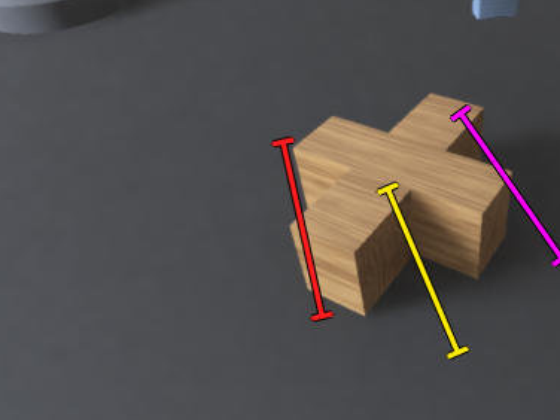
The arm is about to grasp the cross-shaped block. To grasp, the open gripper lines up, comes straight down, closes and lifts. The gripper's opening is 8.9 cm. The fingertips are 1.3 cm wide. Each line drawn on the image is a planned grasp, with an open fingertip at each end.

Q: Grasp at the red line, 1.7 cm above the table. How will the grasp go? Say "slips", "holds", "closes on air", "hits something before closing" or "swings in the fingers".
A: slips
